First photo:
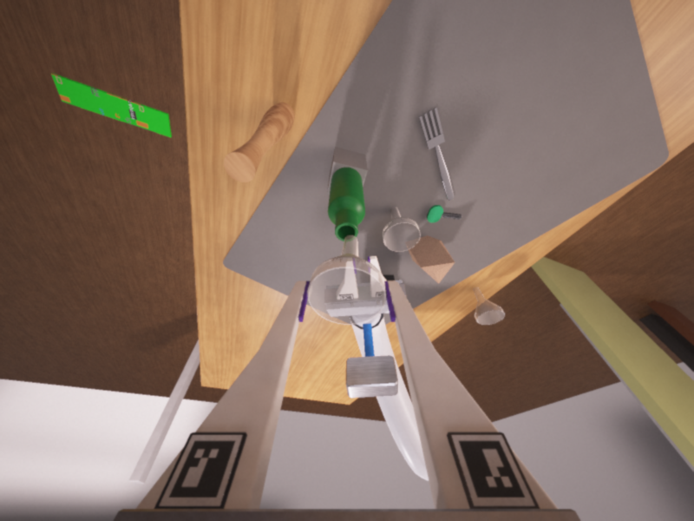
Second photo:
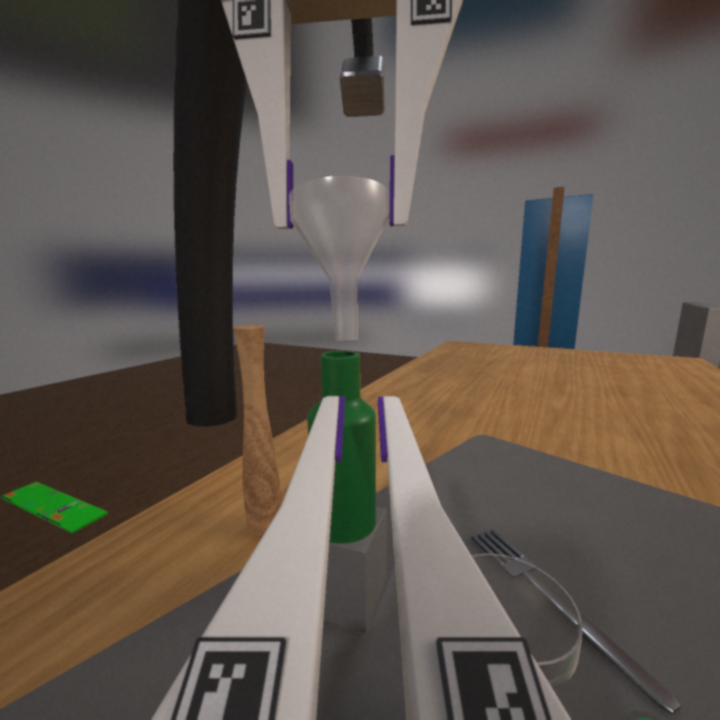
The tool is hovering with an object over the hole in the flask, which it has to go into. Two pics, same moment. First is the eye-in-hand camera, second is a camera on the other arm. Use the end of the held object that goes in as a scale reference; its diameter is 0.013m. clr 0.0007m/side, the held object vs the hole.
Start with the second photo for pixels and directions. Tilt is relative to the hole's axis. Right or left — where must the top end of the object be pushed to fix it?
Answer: It must be pushed to the right.
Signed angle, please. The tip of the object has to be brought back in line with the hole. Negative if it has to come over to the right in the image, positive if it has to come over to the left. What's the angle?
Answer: 2°
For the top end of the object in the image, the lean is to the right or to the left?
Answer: left
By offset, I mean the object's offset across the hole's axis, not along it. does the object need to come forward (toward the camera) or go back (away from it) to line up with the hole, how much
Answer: back, 3.2 mm
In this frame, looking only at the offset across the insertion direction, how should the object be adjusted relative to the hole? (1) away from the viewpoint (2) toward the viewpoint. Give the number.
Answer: 1
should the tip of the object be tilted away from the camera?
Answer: yes
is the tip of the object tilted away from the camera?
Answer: no
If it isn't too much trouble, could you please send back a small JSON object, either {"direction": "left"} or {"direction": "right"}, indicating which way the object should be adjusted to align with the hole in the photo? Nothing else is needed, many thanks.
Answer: {"direction": "left"}
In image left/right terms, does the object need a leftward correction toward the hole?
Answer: Yes
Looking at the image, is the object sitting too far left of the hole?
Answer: No
